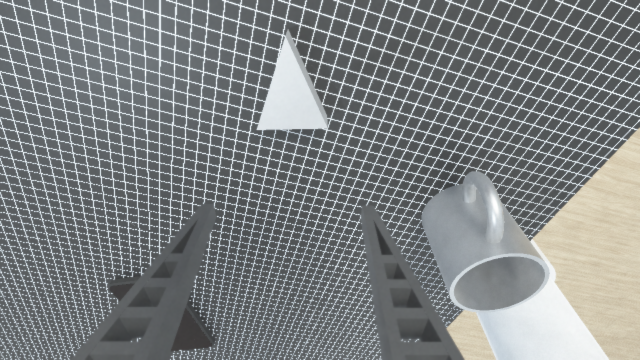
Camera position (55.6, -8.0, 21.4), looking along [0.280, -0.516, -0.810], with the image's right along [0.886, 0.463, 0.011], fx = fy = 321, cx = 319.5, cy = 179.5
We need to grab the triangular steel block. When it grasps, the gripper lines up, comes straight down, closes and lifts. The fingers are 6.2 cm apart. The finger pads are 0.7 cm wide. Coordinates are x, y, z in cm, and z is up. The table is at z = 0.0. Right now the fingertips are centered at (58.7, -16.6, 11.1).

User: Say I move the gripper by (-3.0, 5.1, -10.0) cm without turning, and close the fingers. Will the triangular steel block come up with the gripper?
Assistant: No.

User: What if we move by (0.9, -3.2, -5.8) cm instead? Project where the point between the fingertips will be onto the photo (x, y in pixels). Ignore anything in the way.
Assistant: (286, 188)
